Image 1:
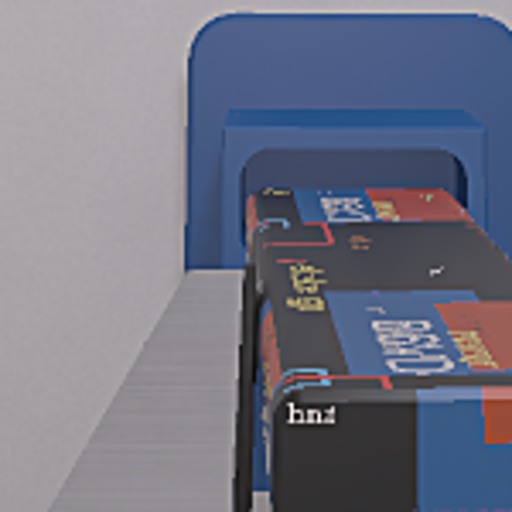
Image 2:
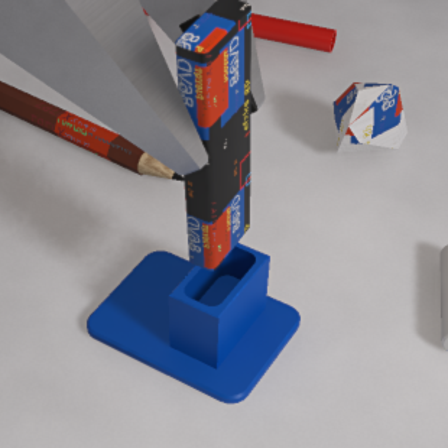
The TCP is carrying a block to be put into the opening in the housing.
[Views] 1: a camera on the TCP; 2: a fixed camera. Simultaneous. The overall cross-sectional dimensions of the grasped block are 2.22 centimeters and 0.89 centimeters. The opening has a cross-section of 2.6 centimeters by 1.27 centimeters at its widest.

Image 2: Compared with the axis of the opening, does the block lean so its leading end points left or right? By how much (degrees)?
3 degrees right

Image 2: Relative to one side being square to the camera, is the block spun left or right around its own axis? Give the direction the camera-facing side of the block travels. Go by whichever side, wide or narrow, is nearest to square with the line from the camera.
Left

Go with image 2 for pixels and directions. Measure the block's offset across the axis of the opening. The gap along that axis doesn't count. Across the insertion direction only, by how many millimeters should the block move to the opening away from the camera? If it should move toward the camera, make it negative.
-1.2 mm

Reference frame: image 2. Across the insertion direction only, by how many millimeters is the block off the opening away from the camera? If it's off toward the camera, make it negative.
+1.2 mm

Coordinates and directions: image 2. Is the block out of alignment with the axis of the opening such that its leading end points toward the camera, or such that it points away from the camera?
Away

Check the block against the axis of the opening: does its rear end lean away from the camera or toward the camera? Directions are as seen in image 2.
Toward
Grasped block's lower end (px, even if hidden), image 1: [350, 231]
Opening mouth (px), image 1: [353, 205]
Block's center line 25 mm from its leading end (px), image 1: [375, 285]
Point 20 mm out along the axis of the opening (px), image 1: [361, 236]
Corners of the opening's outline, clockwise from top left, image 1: [240, 147], [467, 148], [468, 265], [239, 263]
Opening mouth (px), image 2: [220, 274]
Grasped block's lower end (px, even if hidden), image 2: [220, 243]
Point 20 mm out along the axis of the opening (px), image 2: [222, 224]
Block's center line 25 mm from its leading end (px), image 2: [218, 178]
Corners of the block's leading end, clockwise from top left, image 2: [226, 217], [249, 226], [213, 272], [189, 262]
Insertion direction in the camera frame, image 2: [0.01, 0.65, 0.76]
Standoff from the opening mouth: 11.5 mm
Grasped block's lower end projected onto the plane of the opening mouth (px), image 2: [219, 271]
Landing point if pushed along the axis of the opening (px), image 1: [346, 214]
